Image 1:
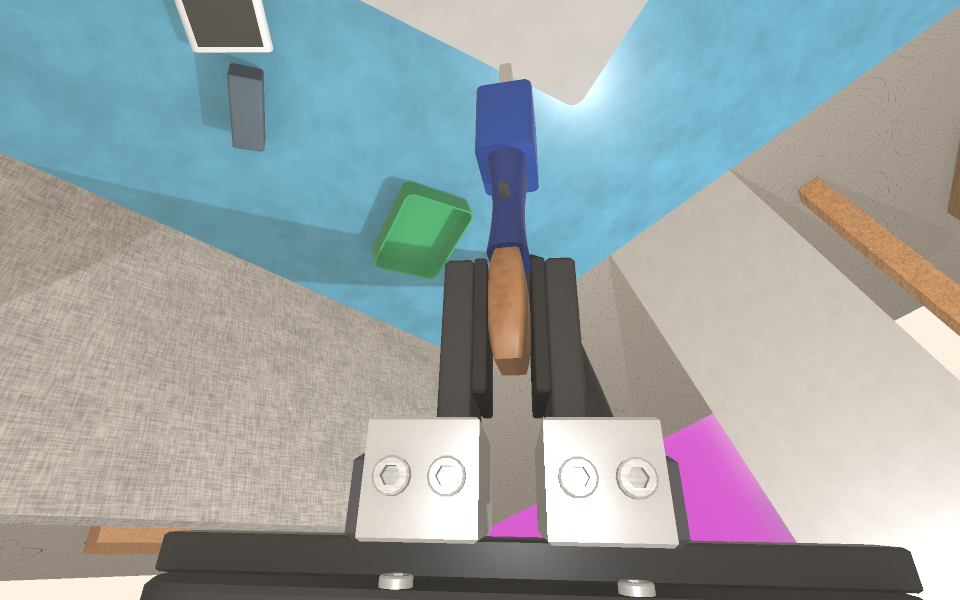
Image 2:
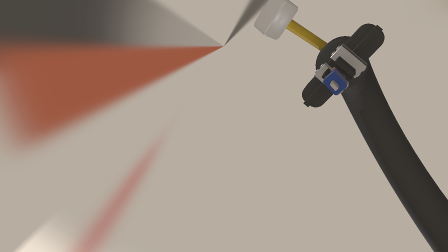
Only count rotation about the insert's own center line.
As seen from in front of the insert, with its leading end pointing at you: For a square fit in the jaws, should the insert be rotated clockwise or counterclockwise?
Counterclockwise
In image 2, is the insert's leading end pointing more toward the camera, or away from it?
Toward
